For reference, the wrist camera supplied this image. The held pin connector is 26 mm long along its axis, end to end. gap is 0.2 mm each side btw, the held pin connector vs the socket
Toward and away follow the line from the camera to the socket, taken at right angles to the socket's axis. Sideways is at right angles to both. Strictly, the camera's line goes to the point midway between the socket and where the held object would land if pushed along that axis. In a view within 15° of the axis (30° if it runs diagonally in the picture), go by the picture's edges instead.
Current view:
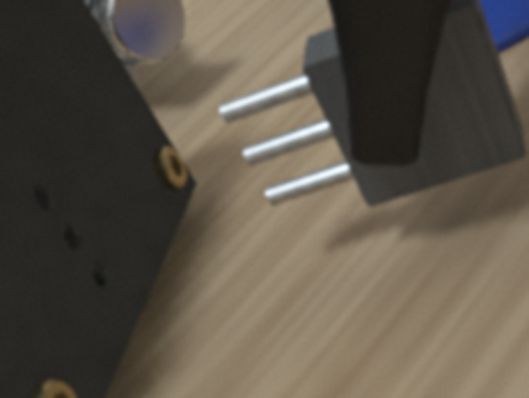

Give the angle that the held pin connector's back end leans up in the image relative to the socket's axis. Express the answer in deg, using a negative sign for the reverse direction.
-1

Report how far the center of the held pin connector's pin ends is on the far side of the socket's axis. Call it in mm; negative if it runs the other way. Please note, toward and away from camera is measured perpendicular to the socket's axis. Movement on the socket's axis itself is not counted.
2.9

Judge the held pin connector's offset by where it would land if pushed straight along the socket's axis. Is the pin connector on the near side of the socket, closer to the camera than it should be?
No

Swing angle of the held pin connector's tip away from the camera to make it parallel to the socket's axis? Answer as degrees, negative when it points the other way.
4

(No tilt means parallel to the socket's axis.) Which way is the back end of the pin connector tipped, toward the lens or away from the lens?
Away from the lens

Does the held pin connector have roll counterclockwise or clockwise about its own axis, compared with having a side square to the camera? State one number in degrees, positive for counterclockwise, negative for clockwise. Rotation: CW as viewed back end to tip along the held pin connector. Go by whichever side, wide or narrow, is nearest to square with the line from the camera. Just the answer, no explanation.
27
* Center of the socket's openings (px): (73, 237)
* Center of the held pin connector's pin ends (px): (248, 156)
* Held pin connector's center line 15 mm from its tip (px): (387, 108)
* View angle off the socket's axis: 58°
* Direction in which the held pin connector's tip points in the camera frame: [-0.93, 0.25, 0.26]
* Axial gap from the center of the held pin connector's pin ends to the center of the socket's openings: 20.4 mm
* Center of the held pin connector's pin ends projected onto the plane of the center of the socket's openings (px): (81, 218)
